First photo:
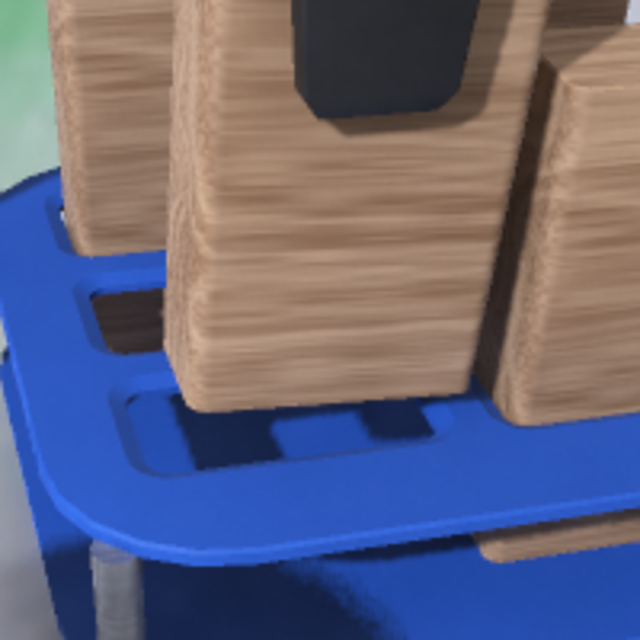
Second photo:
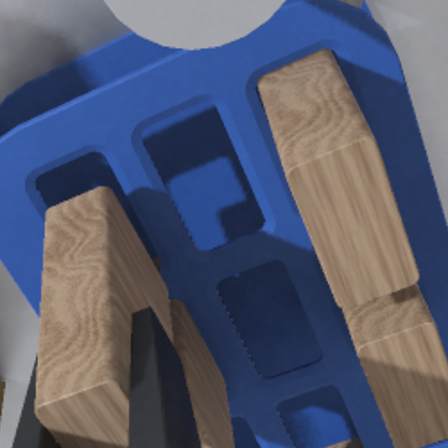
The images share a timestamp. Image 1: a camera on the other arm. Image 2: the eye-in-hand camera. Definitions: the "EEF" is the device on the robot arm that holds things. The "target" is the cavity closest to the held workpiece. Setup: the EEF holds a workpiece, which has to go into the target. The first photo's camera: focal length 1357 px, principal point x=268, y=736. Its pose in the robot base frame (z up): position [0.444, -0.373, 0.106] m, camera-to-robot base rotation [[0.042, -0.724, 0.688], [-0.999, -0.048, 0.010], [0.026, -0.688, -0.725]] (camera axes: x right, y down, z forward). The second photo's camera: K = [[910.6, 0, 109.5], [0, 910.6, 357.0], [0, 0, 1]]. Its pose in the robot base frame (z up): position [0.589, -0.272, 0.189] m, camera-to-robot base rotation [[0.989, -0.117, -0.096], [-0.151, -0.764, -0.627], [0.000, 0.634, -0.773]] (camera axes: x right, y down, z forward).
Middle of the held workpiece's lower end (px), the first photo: x=315, y=367
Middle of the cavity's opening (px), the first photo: x=280, y=408
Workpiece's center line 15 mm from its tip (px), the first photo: x=332, y=233
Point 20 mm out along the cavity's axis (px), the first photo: x=286, y=234
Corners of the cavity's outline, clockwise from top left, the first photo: x=121, y=386, x=396, y=353, x=443, y=430, x=150, y=469
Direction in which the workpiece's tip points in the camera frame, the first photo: [-0.08, 0.69, 0.72]
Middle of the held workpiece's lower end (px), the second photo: x=108, y=253
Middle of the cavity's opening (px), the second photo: x=100, y=228
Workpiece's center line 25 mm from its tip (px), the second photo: x=111, y=331
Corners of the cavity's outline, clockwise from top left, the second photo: x=29, y=181, x=100, y=149, x=165, y=271, x=100, y=297
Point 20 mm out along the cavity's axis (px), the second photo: x=99, y=282
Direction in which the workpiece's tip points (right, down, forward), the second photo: [-0.02, -0.68, 0.74]
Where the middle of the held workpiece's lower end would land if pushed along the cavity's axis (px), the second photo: x=108, y=241
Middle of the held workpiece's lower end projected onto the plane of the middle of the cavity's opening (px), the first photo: x=313, y=403
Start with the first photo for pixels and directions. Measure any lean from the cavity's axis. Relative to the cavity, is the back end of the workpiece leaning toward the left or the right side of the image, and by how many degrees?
Toward the right side, 3 degrees
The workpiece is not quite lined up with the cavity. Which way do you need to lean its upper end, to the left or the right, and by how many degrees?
To the left, 3°
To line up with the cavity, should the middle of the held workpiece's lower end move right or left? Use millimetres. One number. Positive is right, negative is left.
-3.6
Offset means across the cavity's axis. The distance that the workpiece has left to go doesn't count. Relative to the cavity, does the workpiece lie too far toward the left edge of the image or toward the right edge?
It lies too far toward the right edge.
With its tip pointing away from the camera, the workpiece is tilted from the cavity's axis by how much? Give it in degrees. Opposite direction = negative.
-1
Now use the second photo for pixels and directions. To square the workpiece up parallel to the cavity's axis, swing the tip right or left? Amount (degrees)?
1° right
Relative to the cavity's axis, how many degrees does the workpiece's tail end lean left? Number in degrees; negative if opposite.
-1
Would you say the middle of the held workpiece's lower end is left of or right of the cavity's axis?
Right
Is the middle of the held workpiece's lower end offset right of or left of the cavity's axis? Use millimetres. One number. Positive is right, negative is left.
+1.8
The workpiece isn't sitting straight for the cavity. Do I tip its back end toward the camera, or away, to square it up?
Toward
